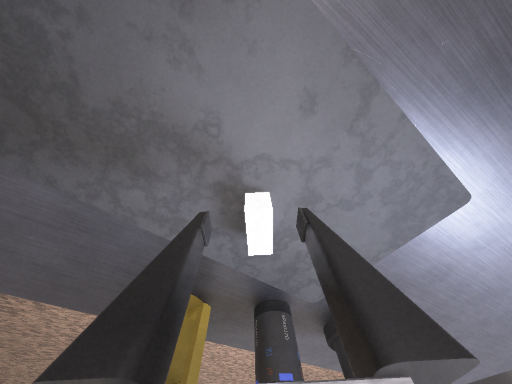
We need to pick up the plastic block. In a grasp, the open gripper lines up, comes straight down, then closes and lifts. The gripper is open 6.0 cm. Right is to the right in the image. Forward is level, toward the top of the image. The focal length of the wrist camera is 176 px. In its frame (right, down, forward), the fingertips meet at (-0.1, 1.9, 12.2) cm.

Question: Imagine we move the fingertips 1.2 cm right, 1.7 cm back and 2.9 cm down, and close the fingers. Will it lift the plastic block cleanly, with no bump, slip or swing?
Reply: Yes.

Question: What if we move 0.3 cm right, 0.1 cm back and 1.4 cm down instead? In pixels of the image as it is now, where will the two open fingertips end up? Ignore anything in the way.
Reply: (218, 210) and (296, 207)

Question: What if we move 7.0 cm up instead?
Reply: (171, 347) and (343, 338)
